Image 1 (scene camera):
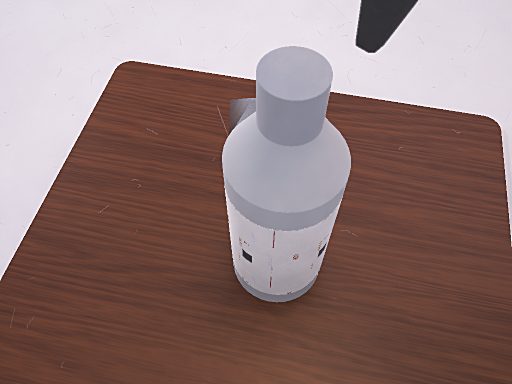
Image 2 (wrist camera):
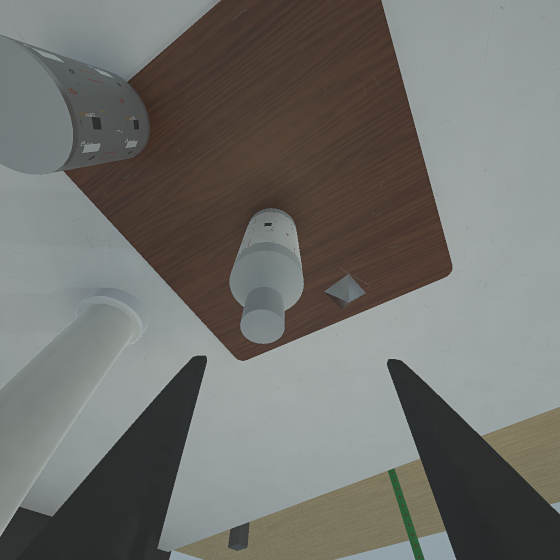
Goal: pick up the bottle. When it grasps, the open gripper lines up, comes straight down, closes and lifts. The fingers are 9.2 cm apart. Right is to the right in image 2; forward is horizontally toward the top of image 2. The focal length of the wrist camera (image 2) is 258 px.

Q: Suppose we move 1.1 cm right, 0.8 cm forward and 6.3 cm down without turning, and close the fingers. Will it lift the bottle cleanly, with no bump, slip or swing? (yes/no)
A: no

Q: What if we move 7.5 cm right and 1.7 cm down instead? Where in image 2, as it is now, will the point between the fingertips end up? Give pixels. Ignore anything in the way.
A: (428, 337)

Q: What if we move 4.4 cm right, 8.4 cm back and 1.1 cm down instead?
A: (353, 432)

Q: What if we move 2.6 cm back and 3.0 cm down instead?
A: (293, 353)

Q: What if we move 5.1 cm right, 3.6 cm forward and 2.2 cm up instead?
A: (444, 338)
